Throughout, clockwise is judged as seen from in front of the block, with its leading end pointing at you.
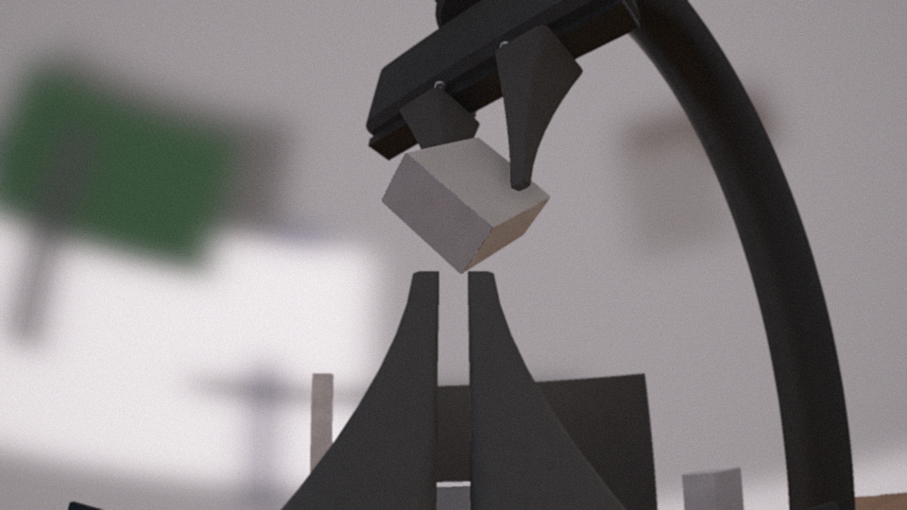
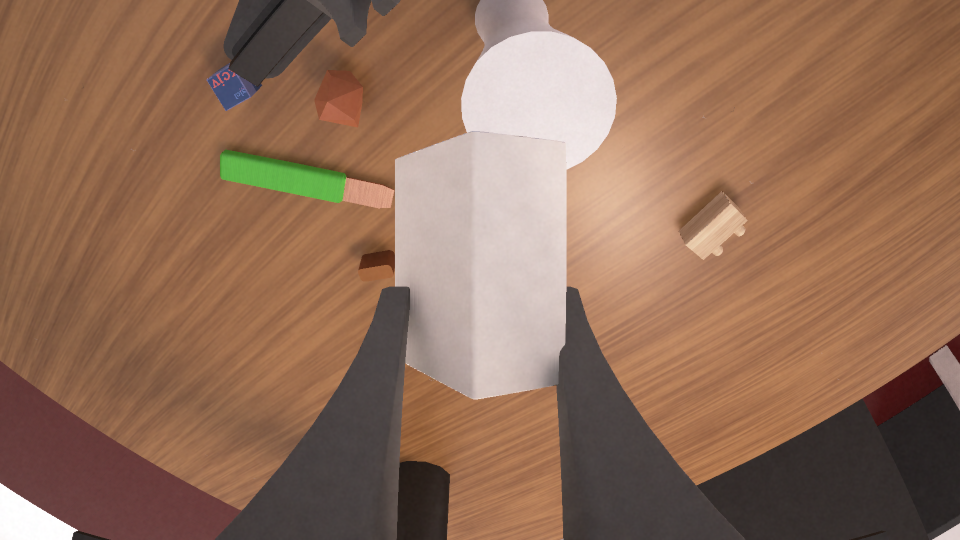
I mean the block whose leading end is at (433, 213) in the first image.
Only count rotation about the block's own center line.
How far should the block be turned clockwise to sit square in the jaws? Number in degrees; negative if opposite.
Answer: 30

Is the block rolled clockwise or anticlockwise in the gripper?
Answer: Anticlockwise
